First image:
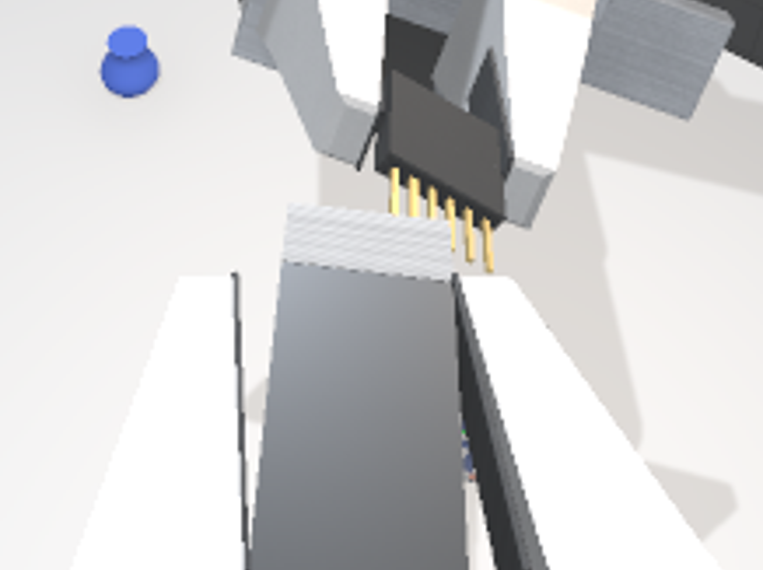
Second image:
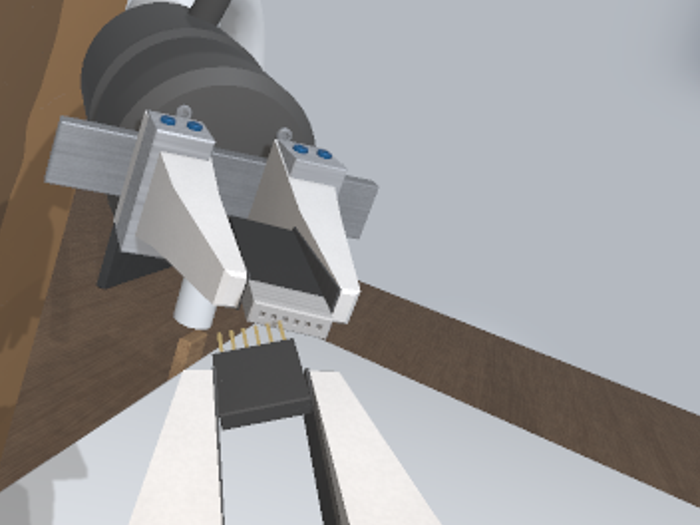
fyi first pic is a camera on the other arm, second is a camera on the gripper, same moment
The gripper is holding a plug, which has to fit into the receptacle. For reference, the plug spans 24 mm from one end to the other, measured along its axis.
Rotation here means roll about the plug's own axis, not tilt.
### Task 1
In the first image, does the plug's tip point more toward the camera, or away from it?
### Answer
toward
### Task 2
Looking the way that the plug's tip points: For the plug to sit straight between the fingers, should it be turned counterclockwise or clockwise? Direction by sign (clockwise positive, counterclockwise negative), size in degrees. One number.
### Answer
13
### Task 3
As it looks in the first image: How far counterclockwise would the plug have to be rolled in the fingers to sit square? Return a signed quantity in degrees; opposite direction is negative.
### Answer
13
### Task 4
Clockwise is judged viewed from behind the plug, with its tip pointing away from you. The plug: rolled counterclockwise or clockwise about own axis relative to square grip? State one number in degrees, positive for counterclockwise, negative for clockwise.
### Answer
13
